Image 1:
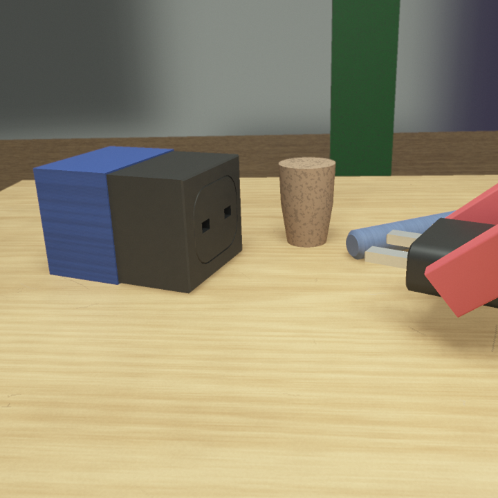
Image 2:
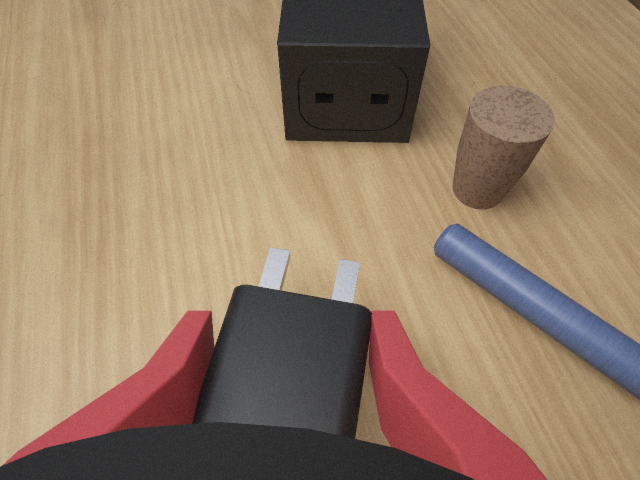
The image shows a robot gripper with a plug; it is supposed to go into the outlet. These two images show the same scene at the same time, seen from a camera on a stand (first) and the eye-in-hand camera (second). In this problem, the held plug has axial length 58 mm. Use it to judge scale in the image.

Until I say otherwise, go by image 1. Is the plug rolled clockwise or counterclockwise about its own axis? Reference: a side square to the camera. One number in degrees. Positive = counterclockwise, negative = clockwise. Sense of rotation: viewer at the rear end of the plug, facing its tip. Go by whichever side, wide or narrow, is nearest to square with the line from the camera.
20

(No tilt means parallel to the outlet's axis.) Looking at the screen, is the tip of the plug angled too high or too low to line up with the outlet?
Too high

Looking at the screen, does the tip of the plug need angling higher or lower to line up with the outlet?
Lower

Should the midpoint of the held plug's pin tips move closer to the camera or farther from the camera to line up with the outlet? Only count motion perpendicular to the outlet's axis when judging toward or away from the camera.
Farther

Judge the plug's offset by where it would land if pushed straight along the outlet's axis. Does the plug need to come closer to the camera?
No.

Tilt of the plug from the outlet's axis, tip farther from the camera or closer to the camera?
Farther

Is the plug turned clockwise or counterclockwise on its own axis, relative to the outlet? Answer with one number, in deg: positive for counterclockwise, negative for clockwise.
0

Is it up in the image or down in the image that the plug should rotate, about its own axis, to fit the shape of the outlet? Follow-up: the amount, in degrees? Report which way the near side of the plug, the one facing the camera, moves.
0°

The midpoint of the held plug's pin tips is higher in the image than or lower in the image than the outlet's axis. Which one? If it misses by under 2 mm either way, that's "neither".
Lower

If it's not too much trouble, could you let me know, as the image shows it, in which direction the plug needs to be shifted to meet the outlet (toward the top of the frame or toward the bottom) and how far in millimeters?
Toward the top of the frame, 4 mm

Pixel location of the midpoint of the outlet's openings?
(217,218)

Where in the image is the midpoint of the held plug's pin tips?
(378,244)

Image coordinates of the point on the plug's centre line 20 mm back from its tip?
(431,253)

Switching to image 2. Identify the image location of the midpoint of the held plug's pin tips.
(314,256)

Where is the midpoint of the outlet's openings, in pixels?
(352,98)

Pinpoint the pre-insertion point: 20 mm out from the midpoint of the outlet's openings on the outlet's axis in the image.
(352,134)

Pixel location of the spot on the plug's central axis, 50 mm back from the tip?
(276,421)

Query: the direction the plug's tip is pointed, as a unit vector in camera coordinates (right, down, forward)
[0.19, -0.82, 0.53]

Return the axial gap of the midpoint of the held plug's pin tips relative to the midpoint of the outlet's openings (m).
0.074 m

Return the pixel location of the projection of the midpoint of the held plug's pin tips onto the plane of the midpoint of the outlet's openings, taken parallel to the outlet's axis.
(321,98)

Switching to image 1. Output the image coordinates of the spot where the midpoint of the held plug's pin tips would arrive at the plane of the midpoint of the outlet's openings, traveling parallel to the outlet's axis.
(204,226)
